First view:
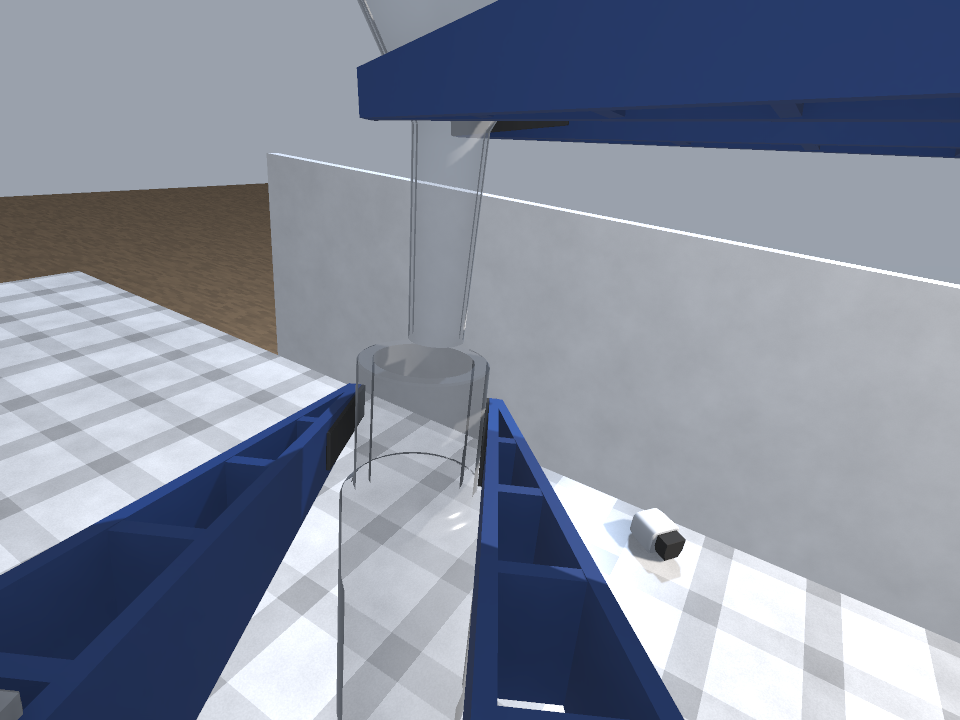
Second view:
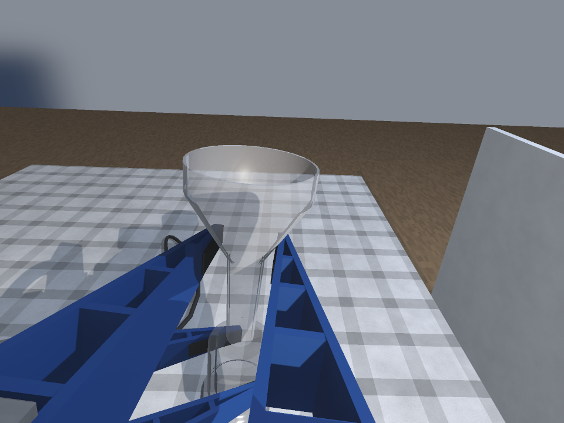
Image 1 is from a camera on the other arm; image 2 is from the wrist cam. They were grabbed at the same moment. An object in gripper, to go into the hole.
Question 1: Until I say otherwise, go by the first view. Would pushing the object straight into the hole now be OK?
Yes. It's lined up and straight, so push it straight in.

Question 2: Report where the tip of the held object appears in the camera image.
(435, 339)

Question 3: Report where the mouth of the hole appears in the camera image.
(424, 359)

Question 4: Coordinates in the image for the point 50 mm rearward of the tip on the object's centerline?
(455, 63)

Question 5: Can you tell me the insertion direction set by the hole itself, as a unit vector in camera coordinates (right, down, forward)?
[-0.10, 0.94, 0.33]

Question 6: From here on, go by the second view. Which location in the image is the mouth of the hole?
(240, 340)

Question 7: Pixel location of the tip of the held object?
(240, 335)

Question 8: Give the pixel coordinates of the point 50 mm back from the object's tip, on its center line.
(247, 231)

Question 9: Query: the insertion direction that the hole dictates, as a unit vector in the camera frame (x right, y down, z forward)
[-0.11, 0.90, 0.41]

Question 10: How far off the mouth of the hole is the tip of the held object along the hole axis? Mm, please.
5.1 mm

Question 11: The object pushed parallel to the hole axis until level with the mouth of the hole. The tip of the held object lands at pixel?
(239, 344)

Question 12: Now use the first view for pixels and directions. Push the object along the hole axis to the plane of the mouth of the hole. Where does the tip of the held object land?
(434, 362)
